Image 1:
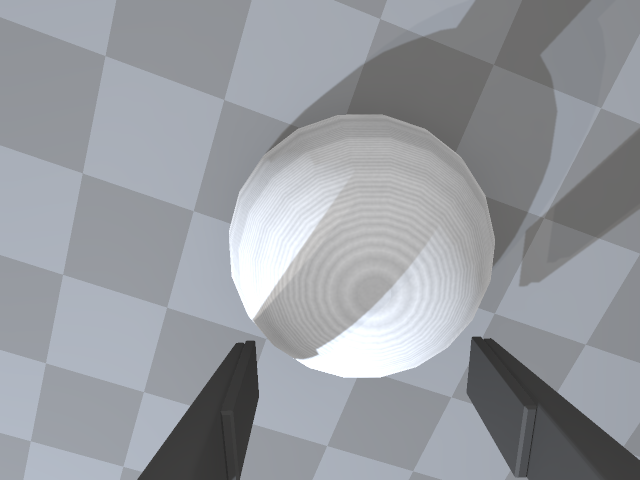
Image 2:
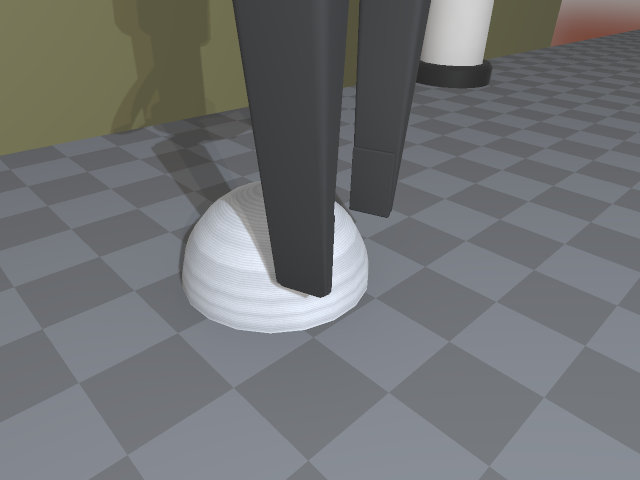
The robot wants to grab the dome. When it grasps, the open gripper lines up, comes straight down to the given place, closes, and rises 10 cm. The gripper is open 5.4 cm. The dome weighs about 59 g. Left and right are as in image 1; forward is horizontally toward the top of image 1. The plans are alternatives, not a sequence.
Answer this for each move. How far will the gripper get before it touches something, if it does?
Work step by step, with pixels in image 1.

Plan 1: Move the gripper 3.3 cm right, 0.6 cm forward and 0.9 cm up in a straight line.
Path of the gripper's tip: (362, 366) to (509, 367)
Height above the table: 2.0 cm to 2.9 cm
After 0.6 cm, a finger hits the dome at (276, 341).
Answer: About 0.6 cm

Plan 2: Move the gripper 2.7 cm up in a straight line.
Path of the gripper's tip: (362, 366) to (378, 450)
Height above the table: 2.0 cm to 4.7 cm
Nothing is in the way.
Answer: All the way

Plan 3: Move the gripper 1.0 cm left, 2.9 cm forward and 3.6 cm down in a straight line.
Path of the gripper's tip: (362, 366) to (321, 225)
Height above the table: 2.0 cm to -1.7 cm
After 0.4 cm, a finger hits the dome at (465, 322).
Answer: About 0.4 cm
